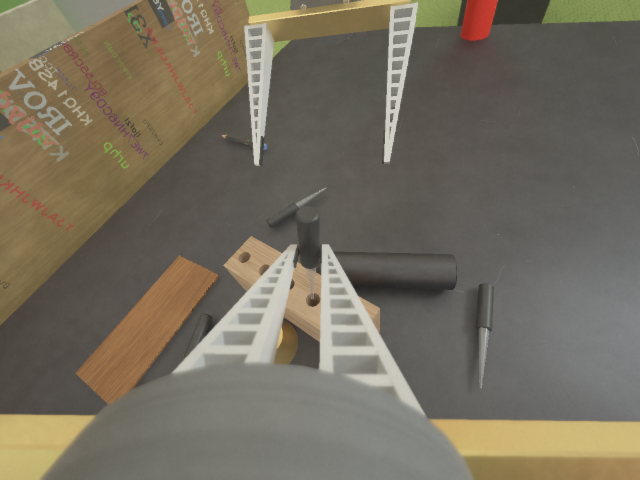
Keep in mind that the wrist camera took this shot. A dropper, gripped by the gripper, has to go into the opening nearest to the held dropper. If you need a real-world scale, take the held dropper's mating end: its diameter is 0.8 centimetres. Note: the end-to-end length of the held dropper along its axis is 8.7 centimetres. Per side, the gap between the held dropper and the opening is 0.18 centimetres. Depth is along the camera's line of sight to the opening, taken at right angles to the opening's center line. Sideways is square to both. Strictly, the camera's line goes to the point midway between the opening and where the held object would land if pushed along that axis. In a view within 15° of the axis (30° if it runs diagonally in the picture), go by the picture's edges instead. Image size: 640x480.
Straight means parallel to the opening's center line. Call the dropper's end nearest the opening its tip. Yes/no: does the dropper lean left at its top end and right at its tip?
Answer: no
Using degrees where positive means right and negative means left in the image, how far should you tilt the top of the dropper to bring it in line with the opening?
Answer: -11°
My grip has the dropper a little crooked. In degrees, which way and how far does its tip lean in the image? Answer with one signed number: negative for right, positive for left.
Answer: 11°
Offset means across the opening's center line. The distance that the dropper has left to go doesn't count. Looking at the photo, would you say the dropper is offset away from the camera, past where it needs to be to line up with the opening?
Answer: No
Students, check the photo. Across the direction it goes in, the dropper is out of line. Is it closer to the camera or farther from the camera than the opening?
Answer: Closer
